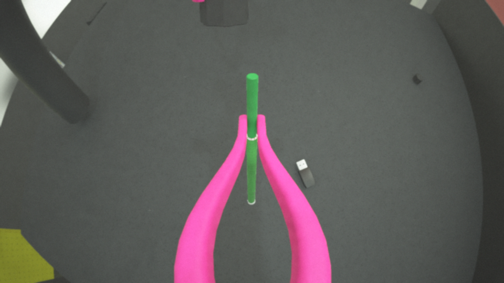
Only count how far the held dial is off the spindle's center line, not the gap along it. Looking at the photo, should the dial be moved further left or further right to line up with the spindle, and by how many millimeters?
Further right, 11 mm
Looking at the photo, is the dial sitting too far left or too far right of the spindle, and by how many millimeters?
Too far left, 11 mm
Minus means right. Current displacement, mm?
11 mm
